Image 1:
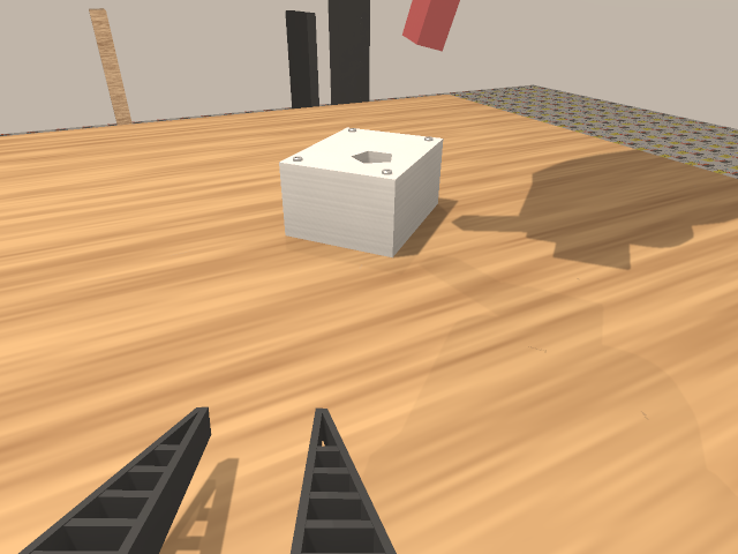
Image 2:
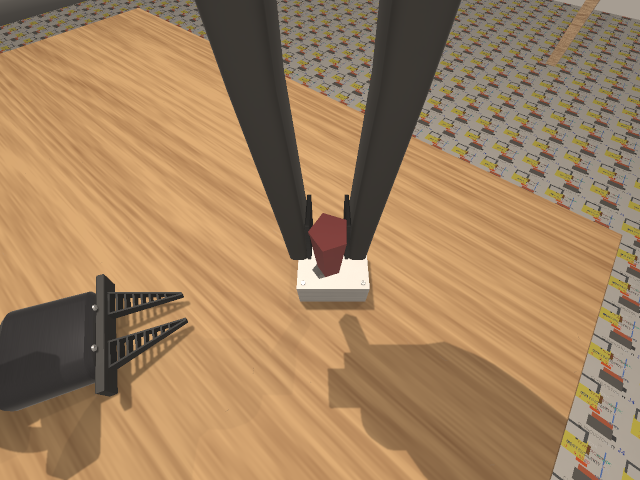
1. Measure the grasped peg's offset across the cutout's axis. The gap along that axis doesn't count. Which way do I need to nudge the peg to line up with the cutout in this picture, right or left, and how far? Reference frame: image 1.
Left, 18.6 mm

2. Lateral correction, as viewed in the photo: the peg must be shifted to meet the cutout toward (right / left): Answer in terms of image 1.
Left

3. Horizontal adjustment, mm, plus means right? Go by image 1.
-18.6 mm

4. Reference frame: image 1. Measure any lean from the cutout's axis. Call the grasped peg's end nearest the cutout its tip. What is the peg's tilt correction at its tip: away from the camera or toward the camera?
The tip needs 6° toward the camera.

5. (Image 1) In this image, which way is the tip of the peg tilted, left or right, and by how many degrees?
Left, 16 degrees

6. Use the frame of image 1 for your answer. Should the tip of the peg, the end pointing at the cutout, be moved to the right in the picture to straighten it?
Yes

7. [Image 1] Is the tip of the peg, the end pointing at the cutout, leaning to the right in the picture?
No
